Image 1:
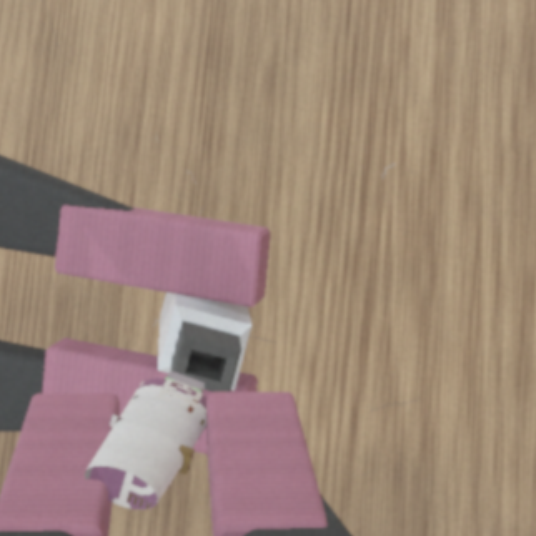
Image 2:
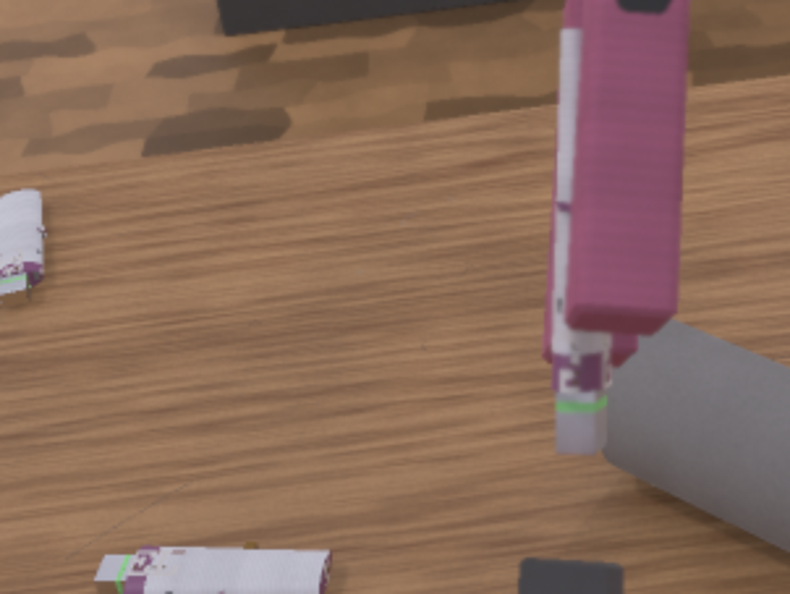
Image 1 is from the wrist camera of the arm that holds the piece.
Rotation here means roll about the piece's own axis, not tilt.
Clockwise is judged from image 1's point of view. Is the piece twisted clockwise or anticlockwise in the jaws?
Clockwise
